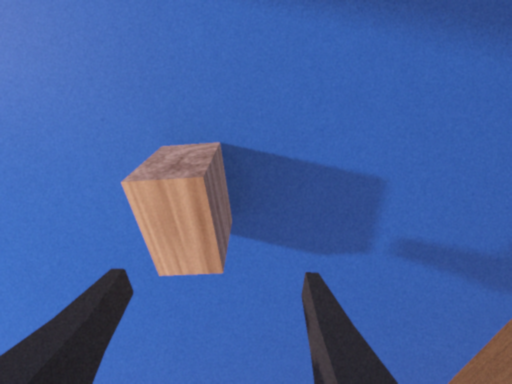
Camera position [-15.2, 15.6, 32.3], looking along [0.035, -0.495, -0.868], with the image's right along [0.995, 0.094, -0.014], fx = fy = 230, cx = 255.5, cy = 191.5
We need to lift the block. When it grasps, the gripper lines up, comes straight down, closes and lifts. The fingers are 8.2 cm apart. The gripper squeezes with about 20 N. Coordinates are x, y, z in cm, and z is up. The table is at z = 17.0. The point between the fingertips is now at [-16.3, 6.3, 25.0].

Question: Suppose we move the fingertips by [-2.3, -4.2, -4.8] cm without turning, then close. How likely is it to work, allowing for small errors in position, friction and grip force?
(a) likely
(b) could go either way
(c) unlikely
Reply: c

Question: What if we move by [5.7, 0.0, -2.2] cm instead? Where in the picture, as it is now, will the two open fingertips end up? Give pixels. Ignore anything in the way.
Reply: [250, 255] and [396, 257]

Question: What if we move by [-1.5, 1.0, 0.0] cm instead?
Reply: [91, 262] and [274, 265]
